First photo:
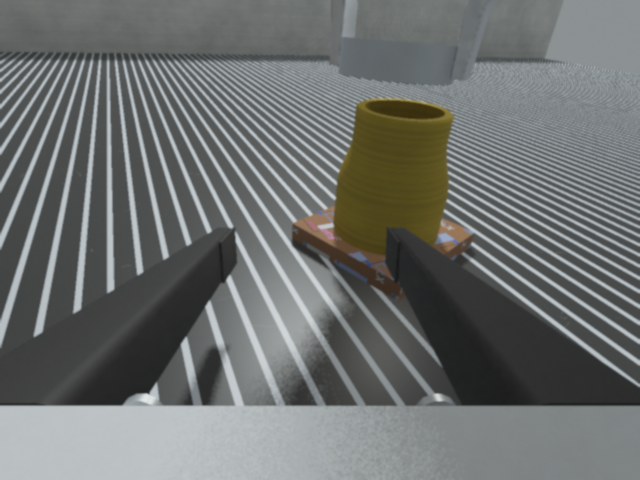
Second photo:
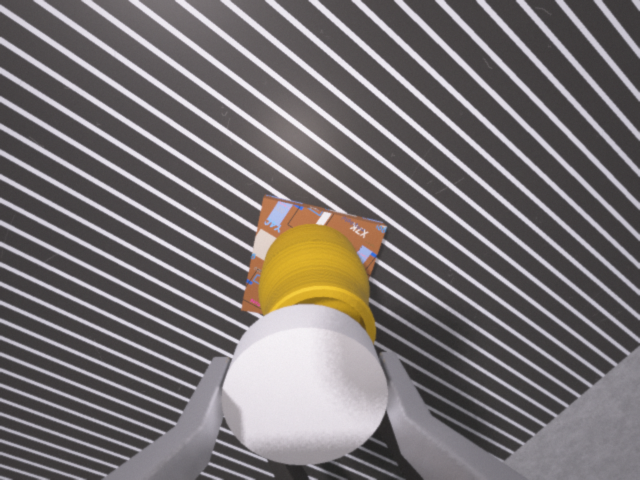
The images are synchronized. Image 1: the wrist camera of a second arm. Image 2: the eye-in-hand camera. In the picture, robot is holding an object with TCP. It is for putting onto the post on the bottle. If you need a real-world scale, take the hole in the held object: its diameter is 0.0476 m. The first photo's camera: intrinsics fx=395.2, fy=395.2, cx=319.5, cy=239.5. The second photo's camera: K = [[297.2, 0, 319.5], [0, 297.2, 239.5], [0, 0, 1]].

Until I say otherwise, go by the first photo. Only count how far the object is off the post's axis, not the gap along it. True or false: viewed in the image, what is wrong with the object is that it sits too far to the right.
False
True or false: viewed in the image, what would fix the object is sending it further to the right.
True
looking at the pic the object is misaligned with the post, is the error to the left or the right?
to the left
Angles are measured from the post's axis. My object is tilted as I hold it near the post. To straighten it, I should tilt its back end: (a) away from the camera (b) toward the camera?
b
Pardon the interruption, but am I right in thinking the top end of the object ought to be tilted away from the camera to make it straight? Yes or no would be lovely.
No
